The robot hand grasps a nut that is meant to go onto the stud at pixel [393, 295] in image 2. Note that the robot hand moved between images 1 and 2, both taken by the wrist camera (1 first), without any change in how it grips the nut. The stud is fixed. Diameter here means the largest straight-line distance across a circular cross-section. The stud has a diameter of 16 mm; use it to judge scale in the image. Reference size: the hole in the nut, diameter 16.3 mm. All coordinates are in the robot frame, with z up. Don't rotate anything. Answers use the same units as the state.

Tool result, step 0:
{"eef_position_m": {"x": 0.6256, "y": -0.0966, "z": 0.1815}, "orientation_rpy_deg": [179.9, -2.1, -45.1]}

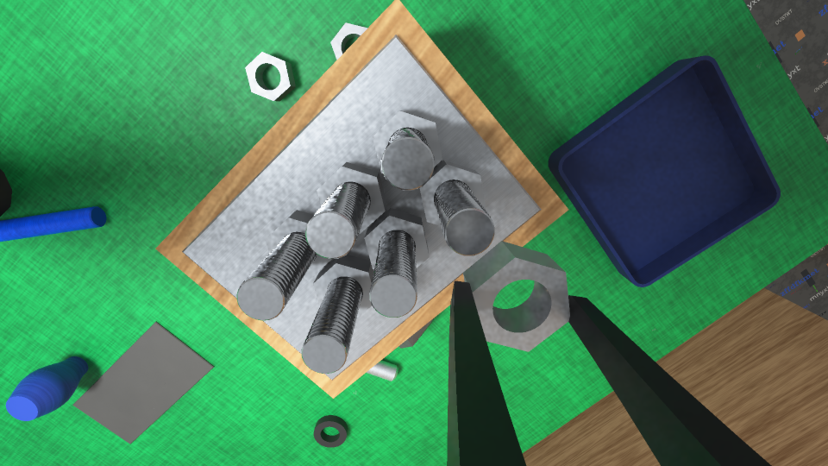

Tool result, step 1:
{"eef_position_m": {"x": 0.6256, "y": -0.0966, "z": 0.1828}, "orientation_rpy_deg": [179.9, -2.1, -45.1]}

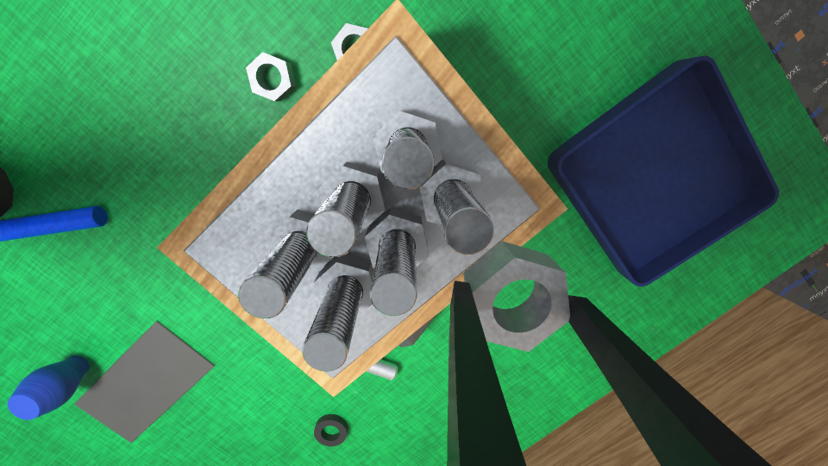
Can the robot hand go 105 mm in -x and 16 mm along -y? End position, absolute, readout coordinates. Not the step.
{"x": 0.5206, "y": -0.1126, "z": 0.1828}
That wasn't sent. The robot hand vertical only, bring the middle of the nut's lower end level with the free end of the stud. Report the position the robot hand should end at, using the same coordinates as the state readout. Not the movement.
{"x": 0.6256, "y": -0.0966, "z": 0.1760}
